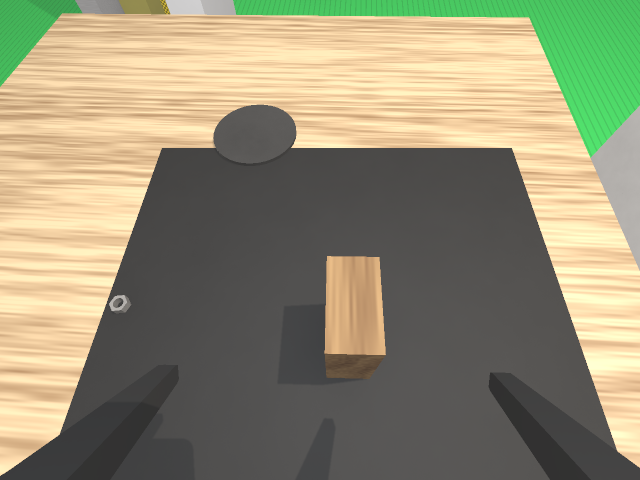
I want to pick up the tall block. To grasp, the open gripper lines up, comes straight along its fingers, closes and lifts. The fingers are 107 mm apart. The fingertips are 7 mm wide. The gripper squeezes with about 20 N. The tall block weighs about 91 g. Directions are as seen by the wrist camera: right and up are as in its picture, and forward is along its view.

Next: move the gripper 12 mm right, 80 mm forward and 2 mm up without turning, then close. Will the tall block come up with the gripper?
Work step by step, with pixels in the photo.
Open fingertips: (255, 315) and (440, 318)
Their height above the table: 73 mm
Way in: clear.
The fingers overlap it by 19 mm from their tips.
Width at the pads: 31 mm
Once gripped, the pads press on it head-on.
Weight: about 91 g
Center of mass: (350, 323)
The pads can hold that.
Answer: Yes
